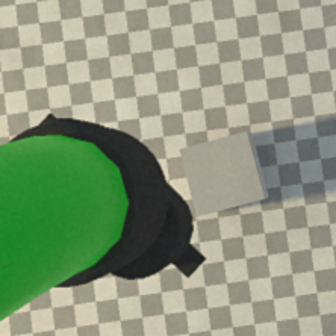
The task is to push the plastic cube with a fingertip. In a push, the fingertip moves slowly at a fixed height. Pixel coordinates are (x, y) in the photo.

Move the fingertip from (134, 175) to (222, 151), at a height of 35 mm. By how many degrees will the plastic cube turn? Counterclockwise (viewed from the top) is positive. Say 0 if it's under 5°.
-38
